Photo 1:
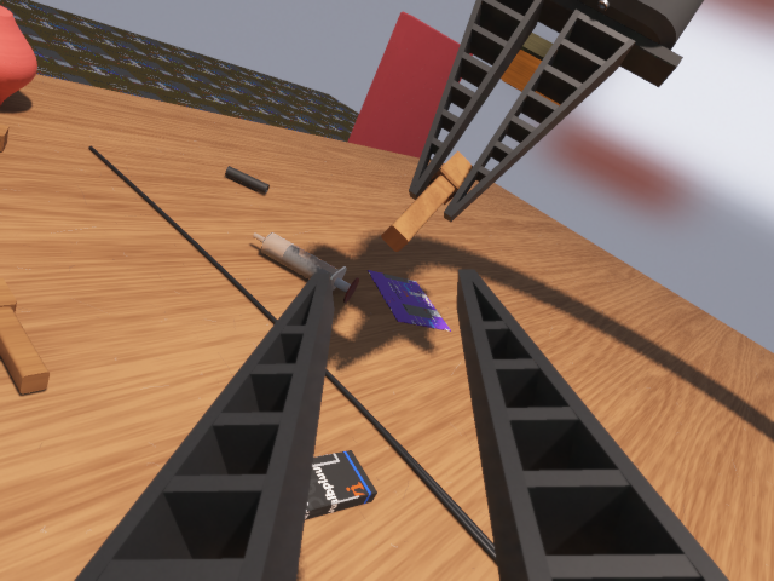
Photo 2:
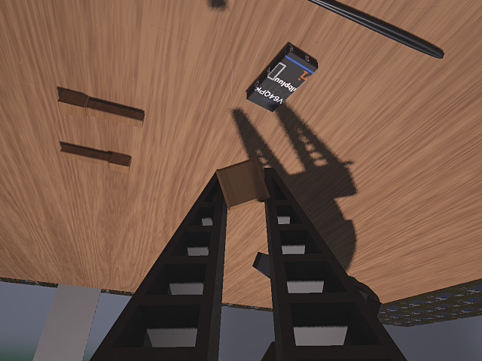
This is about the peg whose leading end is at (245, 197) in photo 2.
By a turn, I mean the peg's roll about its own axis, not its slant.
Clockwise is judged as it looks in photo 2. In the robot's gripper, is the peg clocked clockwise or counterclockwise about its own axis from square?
Counterclockwise

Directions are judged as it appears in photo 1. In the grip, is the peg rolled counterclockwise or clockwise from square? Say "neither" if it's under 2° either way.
Clockwise

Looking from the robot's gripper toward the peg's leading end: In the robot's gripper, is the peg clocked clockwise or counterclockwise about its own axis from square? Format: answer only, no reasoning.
Counterclockwise

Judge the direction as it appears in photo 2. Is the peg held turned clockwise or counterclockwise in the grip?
Counterclockwise
